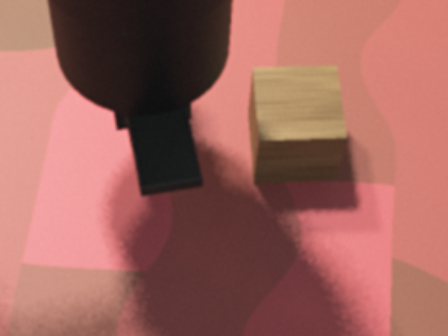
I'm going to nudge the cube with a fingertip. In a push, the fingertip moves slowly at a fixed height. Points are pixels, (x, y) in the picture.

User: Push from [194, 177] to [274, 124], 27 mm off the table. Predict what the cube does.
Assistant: It slides, and turns counterclockwise by about 10° (seen from above).
